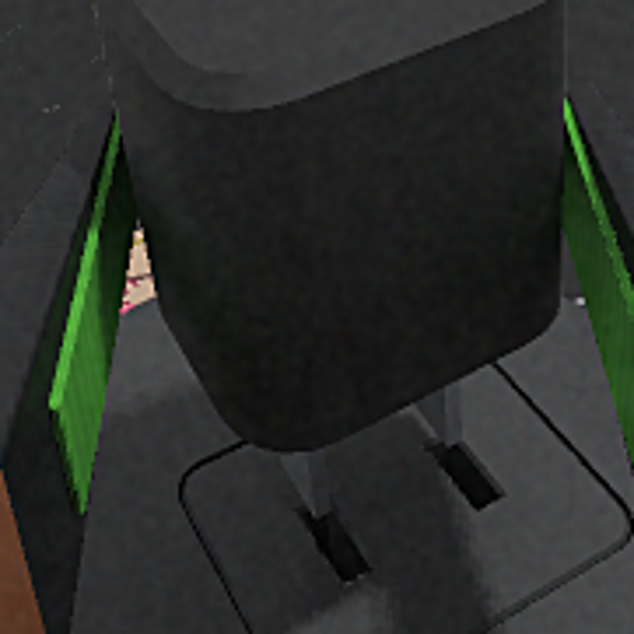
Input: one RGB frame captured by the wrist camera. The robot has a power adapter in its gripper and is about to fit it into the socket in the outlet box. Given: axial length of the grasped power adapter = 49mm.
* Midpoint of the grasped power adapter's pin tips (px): (372, 454)
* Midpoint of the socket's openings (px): (400, 502)
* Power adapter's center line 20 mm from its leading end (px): (354, 281)
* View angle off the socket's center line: 37°
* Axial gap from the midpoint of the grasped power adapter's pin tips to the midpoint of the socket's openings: 2.0 mm
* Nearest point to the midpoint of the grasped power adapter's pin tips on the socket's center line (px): (400, 486)
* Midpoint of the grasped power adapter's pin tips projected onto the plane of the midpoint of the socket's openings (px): (372, 470)
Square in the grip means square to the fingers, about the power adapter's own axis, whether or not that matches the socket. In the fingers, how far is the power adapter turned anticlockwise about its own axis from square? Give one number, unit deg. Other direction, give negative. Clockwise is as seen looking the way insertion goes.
27
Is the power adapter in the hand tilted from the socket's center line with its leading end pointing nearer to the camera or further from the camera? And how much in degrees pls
1° further
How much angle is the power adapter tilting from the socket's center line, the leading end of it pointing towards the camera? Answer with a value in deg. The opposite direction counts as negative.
-1
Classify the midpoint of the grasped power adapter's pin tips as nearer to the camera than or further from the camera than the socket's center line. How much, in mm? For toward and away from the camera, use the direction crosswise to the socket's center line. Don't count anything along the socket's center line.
3.3 mm further
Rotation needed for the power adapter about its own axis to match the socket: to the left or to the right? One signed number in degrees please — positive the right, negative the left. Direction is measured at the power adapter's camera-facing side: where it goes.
1
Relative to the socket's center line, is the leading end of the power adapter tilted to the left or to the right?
Right
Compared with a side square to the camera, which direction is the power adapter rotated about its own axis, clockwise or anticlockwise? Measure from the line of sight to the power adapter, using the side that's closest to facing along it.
Anticlockwise
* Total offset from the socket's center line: 4.0 mm
